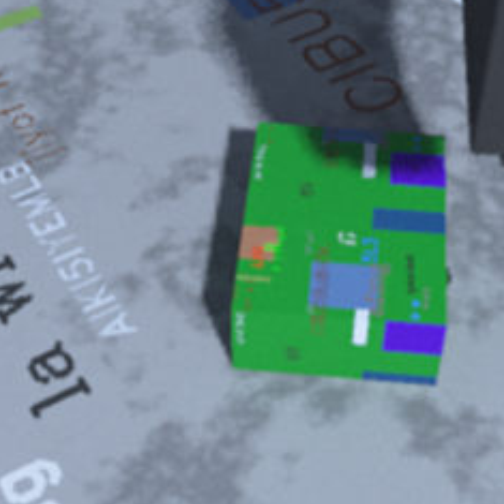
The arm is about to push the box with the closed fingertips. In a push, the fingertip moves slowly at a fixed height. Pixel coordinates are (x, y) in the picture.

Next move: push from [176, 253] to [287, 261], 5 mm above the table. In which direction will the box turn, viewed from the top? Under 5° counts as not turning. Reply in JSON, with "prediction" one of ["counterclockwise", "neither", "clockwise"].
{"prediction": "neither"}
